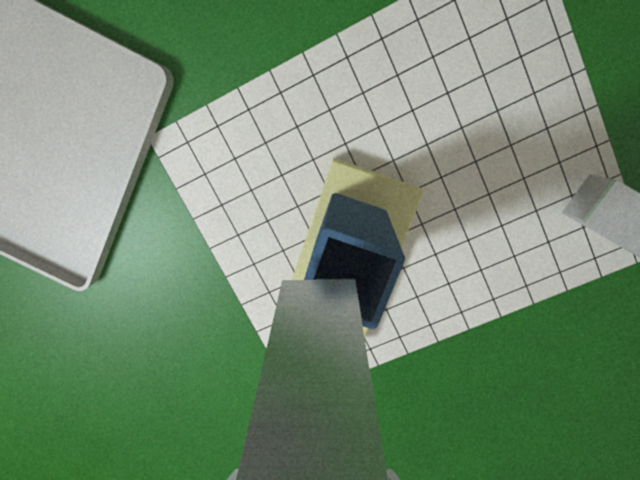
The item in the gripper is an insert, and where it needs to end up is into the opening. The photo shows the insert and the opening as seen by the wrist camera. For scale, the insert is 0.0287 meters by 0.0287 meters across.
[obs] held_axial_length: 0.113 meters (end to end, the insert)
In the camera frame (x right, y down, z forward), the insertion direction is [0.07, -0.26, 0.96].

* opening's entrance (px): [350, 280]
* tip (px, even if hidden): [318, 311]
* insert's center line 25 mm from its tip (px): [317, 343]
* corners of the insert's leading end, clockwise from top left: [285, 281], [351, 281], [350, 339], [287, 339]
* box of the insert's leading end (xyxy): [285, 281, 351, 339]
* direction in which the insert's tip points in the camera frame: [0.01, -0.31, 0.95]
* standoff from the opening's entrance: 11.2 mm
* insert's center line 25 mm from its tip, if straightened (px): [313, 340]
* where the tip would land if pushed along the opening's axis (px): [320, 300]

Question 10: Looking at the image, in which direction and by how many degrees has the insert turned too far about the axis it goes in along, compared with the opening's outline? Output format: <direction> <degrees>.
counterclockwise 19

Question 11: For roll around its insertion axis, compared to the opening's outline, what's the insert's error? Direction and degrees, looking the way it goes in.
Counterclockwise 19°

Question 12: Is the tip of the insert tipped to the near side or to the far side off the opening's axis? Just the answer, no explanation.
near side

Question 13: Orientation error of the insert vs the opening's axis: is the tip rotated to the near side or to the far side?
near side

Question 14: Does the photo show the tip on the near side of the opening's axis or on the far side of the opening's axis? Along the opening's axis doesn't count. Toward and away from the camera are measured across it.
far side

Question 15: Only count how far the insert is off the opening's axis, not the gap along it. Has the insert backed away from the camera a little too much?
Yes

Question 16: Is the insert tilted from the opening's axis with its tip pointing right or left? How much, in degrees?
4 degrees left

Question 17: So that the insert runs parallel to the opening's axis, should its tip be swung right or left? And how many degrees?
4 degrees right
